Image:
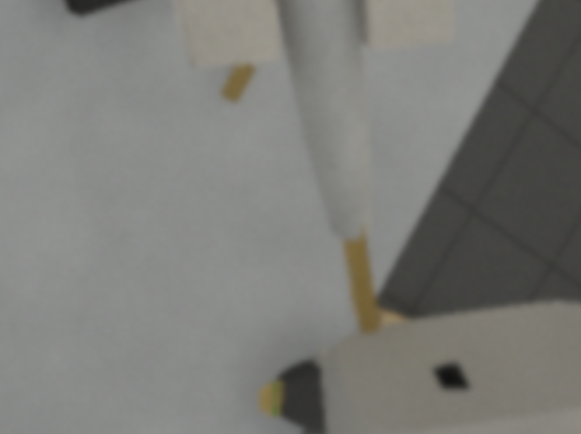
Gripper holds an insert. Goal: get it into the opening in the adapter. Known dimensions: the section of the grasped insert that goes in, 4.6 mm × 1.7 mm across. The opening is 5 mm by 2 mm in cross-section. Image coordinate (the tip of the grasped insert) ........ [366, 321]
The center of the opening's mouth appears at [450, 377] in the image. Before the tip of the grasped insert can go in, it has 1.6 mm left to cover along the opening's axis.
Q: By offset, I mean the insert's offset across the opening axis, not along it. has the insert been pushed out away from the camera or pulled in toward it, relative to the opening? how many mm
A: pushed out away from the camera, 8.4 mm
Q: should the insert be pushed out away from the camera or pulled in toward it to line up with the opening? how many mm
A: pulled in toward the camera, 8.4 mm
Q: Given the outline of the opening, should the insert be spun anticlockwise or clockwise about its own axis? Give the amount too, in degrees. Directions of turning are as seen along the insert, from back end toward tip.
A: Hard to tell from this view: probably between 22° clockwise and 9° anticlockwise. A closer look or another angle would help.
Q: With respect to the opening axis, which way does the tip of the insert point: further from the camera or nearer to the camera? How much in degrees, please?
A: further, 7°
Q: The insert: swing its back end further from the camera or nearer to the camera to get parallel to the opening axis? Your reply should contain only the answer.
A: further
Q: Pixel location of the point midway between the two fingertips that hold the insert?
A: [314, 39]
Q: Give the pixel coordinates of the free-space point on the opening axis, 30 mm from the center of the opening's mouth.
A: [434, 18]
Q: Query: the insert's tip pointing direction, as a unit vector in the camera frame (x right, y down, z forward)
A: [0.08, 0.82, 0.57]
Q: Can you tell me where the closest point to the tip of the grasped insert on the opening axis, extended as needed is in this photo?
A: [449, 359]
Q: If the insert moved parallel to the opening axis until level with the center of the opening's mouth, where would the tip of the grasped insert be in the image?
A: [367, 338]
